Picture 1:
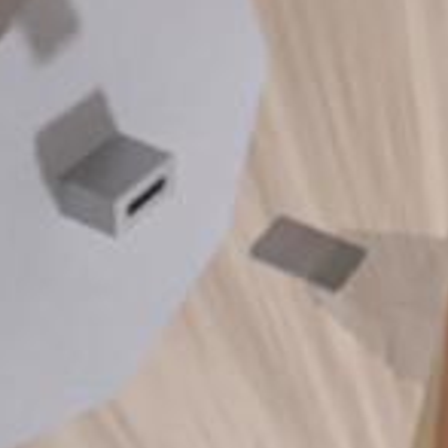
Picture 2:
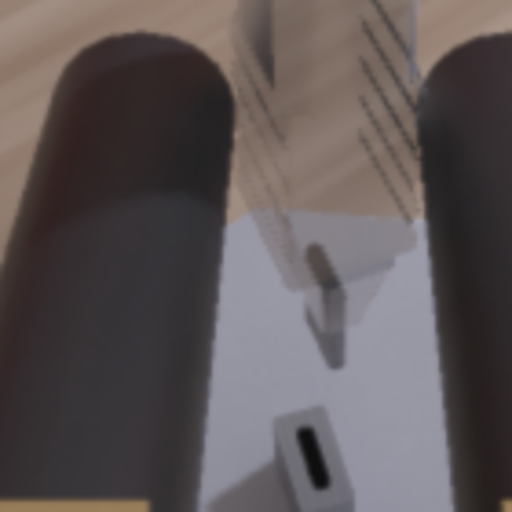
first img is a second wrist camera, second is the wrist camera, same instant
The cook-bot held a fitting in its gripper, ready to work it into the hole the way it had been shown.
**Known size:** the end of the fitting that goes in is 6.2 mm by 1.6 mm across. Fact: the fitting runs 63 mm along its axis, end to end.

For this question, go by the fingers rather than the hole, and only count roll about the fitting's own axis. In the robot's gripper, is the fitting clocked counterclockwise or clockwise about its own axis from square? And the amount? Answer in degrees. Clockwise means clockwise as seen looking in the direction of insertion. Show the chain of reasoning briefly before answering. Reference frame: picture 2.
Across its tip, its midline runs from [316, 344] to [333, 338]
Square in the fingers, that would run from [316, 341] to [334, 341]
So it's rolled about 23° counterclockwise
Answer: counterclockwise, 23°

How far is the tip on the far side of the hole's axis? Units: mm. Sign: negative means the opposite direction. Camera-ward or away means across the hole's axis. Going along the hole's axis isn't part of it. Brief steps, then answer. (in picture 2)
Picture 2: tip at [325, 341], hole at [313, 457]
Picture 1: tip at [265, 235], hole at [146, 196]
Let g be the gap along the axis, d the offset away from picture 2's camera, and s the offset to the right in picture 2
s ≈ 1.1 mm
In picture 2 it looks 9.2 mm out along the axis: 0.5 g + 0.87 d - 0.01 s = 9.2
In picture 1 it looks 12.0 mm out along the axis: 0.87 g + 0.42 d + 0.23 s = 12.0
Solving: g = 11.6 mm, d = 3.9 mm
Answer: 3.9

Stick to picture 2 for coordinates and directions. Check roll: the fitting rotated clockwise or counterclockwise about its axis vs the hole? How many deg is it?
counterclockwise, 6°

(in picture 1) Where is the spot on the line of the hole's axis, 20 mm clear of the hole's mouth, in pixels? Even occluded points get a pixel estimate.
[321, 270]

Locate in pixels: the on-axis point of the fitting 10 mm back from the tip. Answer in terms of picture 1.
[353, 272]

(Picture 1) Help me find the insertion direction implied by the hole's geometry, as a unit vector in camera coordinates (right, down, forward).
[-0.90, -0.33, 0.28]

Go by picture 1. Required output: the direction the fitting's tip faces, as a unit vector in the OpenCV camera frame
[-0.90, -0.33, 0.28]

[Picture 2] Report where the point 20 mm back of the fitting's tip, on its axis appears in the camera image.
[325, 194]

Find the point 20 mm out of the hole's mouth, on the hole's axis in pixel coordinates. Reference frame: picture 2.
[312, 325]

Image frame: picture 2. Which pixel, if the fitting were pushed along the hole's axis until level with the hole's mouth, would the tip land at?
[325, 415]

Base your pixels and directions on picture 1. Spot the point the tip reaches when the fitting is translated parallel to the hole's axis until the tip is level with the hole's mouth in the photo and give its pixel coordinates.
[169, 194]

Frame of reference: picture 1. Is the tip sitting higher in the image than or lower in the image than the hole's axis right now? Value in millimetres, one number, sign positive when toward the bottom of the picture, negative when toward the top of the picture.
-1.0
